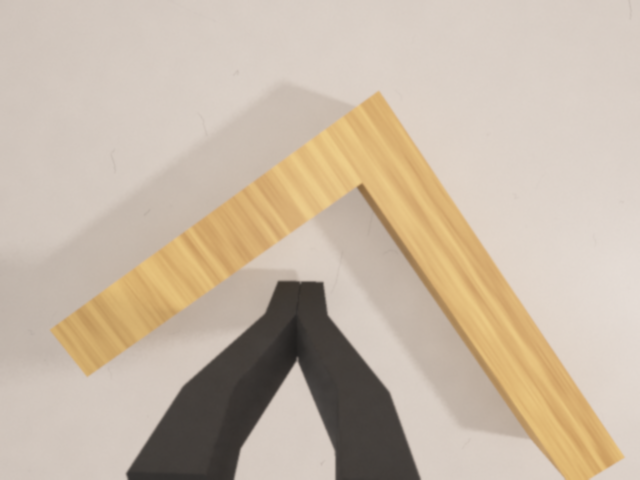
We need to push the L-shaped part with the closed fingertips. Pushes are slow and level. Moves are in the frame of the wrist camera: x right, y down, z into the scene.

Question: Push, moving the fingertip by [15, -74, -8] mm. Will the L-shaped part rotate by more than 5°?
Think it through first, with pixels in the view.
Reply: The push goes from [300, 303] to [334, 131].
In the view, it goes mostly up.
The center of mass is at [356, 273].
The push's line passes left of the center of mass.
Pushing up, left of the center of mass, turns it clockwise.
Answer: Yes
